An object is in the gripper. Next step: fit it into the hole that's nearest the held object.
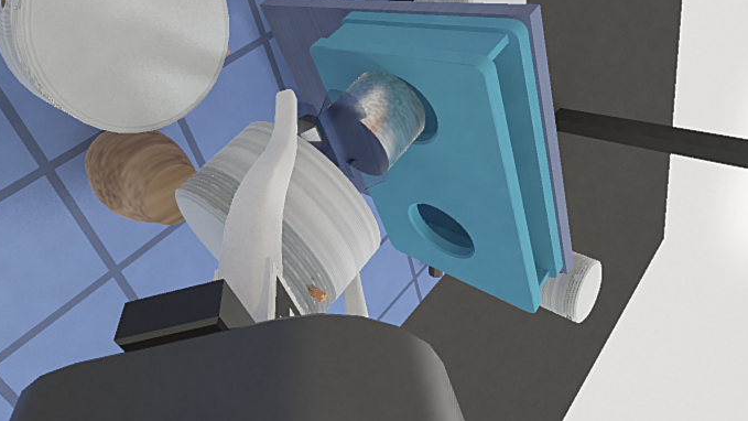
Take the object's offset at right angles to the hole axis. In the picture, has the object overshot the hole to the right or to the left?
It has overshot to the left.

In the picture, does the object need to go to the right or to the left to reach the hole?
It needs to go to the right.

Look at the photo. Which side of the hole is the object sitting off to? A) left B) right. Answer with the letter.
A
